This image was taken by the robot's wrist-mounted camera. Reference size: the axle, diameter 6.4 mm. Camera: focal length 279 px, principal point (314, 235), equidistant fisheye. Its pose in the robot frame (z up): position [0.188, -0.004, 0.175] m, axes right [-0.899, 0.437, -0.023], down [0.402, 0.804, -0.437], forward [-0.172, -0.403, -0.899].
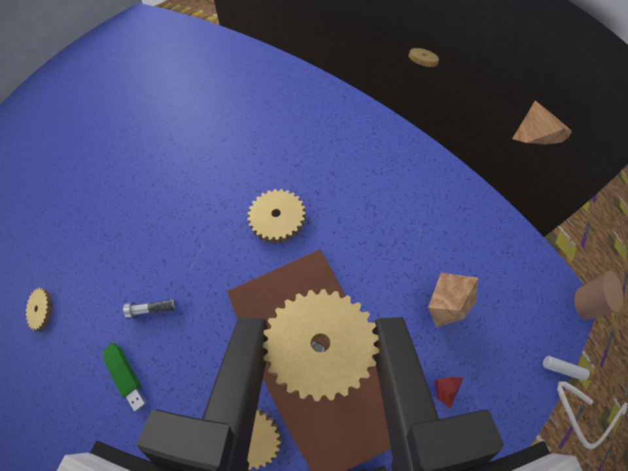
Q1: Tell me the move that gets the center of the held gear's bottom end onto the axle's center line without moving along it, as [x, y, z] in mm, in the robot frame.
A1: [1.6, -0.8, 0.0]
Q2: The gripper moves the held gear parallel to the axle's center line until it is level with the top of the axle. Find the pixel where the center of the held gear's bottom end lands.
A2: (320, 348)
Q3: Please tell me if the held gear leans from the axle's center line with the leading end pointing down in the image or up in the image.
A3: down
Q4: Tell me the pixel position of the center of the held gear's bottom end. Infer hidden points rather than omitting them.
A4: (320, 347)
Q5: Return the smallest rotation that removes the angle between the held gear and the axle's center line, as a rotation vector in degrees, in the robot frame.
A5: [-8, 3, 0]
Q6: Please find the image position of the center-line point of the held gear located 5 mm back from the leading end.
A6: (320, 344)
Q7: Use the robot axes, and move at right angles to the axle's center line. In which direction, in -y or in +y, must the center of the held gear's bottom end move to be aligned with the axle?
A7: -y
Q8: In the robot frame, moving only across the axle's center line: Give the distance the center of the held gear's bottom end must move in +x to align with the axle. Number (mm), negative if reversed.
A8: 1.6
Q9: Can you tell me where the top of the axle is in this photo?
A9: (316, 348)
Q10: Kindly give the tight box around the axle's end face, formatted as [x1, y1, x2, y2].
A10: [310, 343, 322, 354]
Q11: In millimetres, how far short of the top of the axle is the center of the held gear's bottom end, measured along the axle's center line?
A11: Hard to tell when looking along the axis: about 4 to 17 mm. A side view would settle it.
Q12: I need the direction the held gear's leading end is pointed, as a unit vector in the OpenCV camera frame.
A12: [0.04, 0.57, 0.82]
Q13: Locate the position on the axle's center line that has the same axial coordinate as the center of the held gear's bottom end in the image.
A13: (316, 347)
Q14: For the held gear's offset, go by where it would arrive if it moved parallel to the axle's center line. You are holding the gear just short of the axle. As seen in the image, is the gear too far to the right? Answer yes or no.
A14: Yes
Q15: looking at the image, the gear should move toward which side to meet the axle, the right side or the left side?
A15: the left side
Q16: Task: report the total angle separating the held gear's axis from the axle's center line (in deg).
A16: 9 deg
